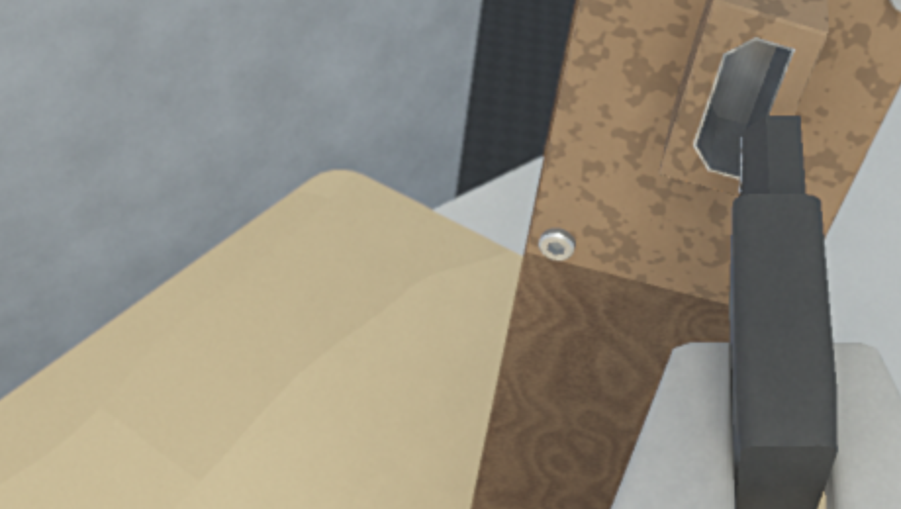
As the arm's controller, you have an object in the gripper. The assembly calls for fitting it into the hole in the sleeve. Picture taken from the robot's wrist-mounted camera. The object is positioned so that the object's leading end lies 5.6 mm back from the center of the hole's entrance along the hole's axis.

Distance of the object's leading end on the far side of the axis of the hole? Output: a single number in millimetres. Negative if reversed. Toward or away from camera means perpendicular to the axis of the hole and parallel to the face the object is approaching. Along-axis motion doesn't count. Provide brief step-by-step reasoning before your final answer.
Tip at [767, 164], hole at [737, 109]
Gap along the axis ≈ 5.6 mm
Pushed straight in, it lands at [768, 141]
Its miss has a component of 29.0 px further from the camera
Scale that way ≈ 5.86 px/mm
Offset = 29.0 / 5.86 = 4.9 mm
Answer: 4.9
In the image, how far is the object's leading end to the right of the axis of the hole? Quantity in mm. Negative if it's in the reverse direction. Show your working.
Tip at [767, 164], hole at [737, 109]
Gap along the axis ≈ 5.6 mm
Pushed straight in, it lands at [768, 141]
Its miss has a component of 33.2 px to the right
Scale that way ≈ 7.07 px/mm
Offset = 33.2 / 7.07 = 4.7 mm
Answer: 4.7
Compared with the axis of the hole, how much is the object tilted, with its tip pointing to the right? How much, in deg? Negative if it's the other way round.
-5
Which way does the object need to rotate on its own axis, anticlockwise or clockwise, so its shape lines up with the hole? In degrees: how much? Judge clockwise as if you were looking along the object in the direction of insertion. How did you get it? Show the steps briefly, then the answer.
Across its tip, its midline runs from [740, 164] to [793, 164]
Matched to the hole, that would run from [741, 160] to [792, 168]
So it's rolled about 15° anticlockwise
Answer: 15° clockwise
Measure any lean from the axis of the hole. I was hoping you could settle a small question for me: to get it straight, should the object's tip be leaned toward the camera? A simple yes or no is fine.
No
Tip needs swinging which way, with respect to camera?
Away from the camera.
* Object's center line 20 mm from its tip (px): [772, 292]
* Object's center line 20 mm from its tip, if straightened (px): [761, 263]
